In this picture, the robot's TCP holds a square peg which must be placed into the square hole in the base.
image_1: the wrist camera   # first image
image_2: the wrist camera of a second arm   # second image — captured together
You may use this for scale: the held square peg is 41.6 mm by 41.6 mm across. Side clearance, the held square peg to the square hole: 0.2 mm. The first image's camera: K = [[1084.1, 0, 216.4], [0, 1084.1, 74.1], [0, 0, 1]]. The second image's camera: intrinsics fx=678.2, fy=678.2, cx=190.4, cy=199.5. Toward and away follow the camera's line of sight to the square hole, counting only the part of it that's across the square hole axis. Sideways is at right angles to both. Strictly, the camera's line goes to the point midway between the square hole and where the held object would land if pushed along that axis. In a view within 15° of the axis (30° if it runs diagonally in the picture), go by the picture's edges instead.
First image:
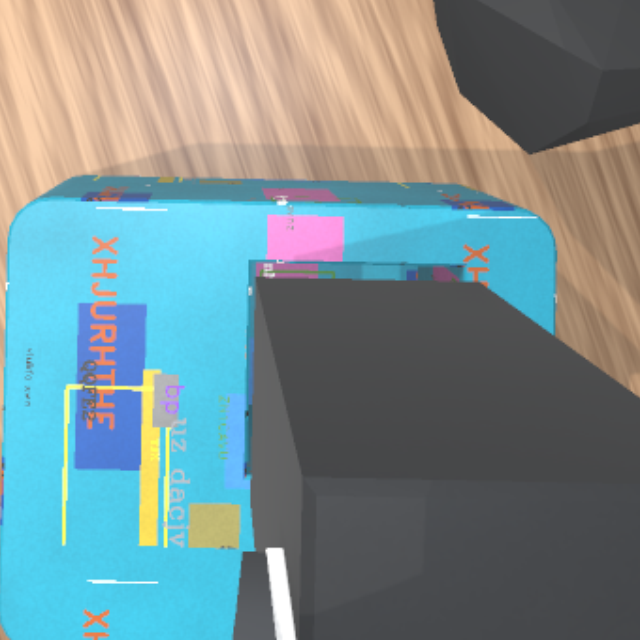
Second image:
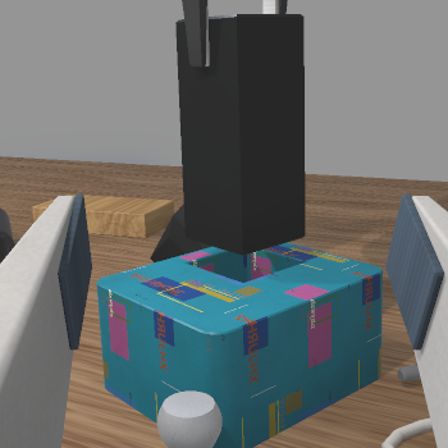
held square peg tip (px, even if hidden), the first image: [364, 390]
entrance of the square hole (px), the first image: [355, 371]
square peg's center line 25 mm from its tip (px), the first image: [385, 432]
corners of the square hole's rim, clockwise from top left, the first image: [251, 262], [464, 267], [460, 481], [246, 476]
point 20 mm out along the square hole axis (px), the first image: [370, 401]
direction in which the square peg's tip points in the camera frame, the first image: [-0.01, 0.01, 1.00]
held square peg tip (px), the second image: [244, 238]
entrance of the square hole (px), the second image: [245, 262]
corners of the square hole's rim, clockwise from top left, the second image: [185, 262], [246, 244], [305, 261], [243, 282]
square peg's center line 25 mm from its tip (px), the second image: [243, 189]
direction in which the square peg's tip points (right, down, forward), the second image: [0.04, 0.98, 0.21]
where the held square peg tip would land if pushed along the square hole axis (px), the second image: [245, 262]
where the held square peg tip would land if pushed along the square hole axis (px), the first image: [355, 373]
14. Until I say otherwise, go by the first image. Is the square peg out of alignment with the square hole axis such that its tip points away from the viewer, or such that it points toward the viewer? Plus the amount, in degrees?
0°
